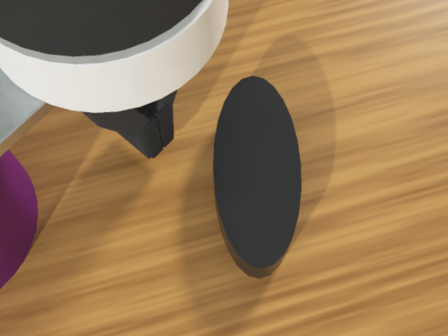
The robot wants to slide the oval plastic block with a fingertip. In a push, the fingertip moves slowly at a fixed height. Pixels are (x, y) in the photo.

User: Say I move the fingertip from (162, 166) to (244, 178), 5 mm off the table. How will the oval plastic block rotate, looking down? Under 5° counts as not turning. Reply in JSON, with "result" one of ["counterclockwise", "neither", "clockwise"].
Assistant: {"result": "neither"}
